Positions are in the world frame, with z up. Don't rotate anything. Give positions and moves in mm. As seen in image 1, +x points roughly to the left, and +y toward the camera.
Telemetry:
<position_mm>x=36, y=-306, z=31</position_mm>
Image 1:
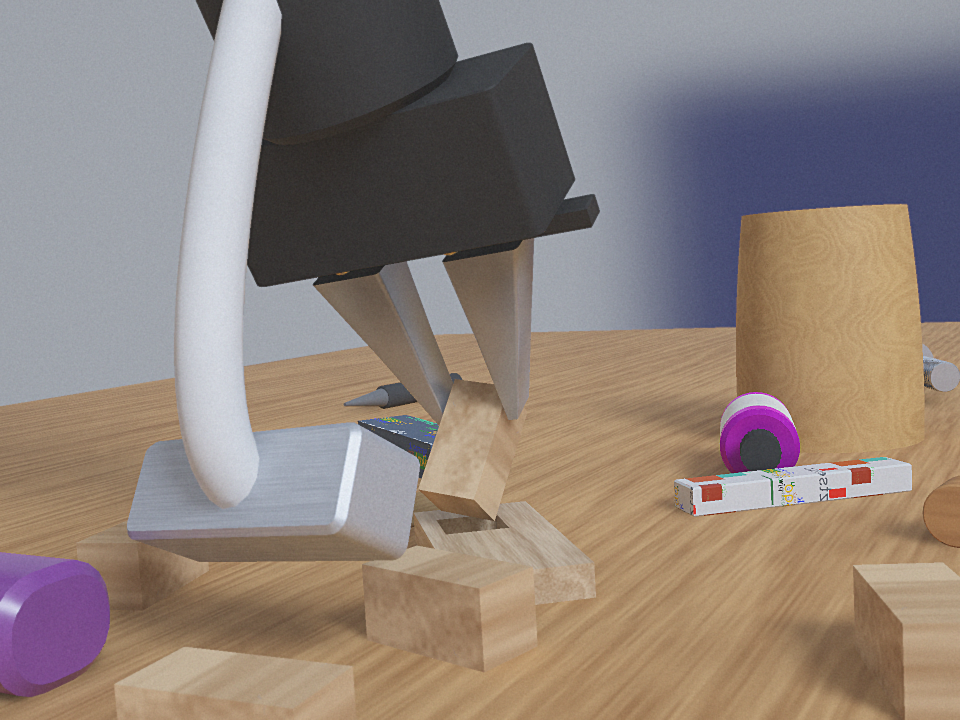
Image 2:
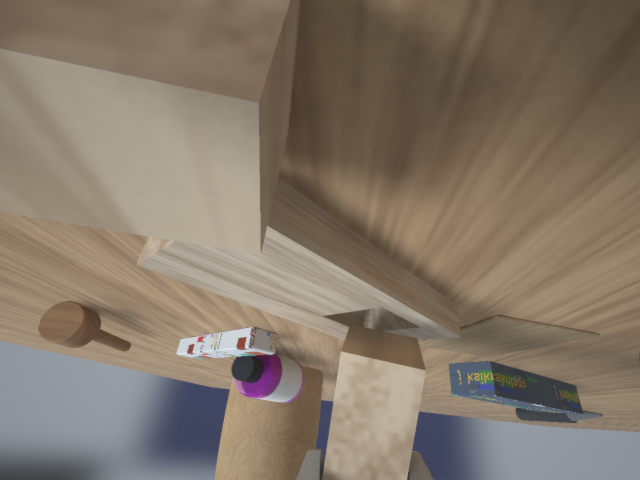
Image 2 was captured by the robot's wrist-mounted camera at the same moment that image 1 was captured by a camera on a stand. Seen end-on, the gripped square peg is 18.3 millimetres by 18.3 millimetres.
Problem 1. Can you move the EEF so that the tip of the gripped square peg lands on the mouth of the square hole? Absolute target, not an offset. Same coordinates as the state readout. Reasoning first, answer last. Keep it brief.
Now at x=36, y=-306, z=31
Move by x=-4, y=-3, z=-6
x: 36 - 4 = 32
y: -306 - 3 = -309
z: 31 - 6 = 25
Answer: x=32, y=-309, z=25
